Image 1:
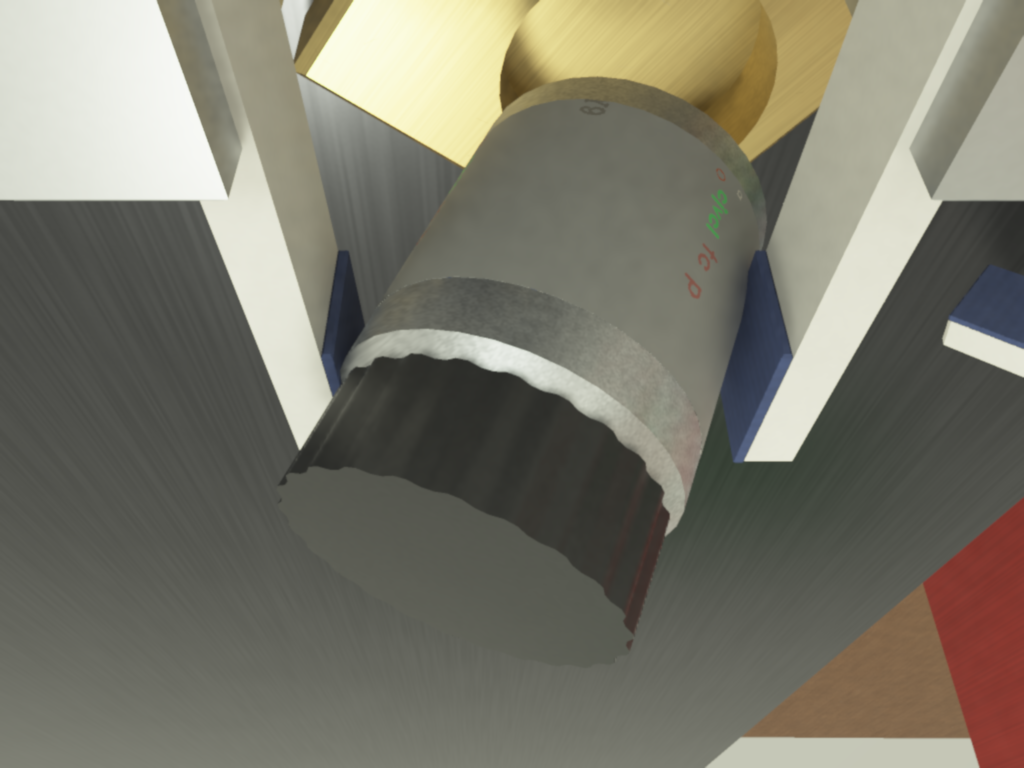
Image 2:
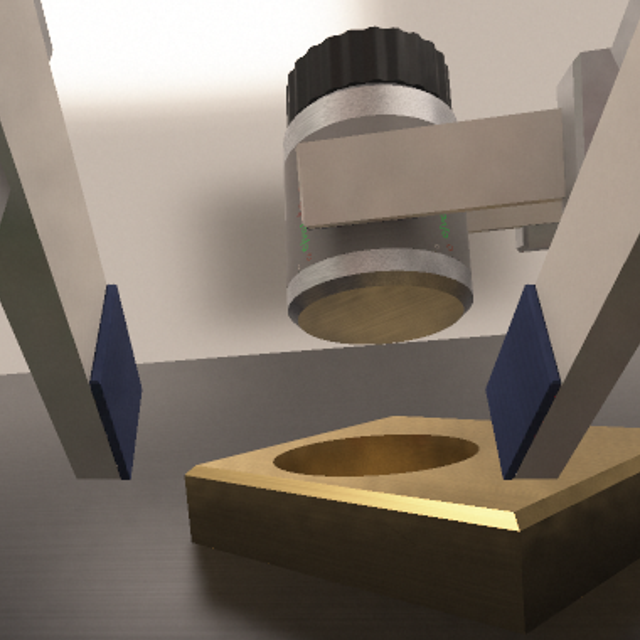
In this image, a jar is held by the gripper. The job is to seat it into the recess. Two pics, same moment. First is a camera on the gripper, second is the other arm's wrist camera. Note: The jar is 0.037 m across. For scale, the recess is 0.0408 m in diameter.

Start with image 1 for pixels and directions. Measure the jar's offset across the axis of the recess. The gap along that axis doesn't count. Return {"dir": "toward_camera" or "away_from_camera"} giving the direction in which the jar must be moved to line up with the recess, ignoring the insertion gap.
{"dir": "away_from_camera"}
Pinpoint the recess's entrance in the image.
(635, 90)
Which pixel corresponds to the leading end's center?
(620, 198)
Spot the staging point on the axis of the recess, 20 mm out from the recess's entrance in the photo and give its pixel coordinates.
(649, 181)
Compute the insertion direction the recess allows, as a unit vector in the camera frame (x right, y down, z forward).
[0.00, -0.82, 0.58]
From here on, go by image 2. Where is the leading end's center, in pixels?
(379, 318)
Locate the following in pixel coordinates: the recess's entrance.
(374, 452)
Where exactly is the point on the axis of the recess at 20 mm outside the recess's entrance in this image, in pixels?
(366, 353)
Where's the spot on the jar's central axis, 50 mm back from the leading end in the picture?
(367, 101)
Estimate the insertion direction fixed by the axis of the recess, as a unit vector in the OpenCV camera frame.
[0.09, 0.99, 0.12]
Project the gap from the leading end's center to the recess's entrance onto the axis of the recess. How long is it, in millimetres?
27 mm
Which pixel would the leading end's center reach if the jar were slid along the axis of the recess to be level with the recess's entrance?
(389, 447)
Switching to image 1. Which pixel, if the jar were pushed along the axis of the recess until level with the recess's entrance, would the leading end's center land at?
(605, 73)
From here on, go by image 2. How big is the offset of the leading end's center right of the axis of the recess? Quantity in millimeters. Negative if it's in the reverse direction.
3
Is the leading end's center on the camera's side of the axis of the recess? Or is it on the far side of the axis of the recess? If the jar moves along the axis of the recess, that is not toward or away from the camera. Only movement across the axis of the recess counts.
far side
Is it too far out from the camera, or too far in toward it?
Too far out from the camera, 5 mm.
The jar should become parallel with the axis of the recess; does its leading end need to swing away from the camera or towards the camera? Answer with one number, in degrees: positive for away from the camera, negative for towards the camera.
22
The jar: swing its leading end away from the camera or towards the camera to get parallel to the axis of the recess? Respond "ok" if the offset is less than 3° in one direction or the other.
away
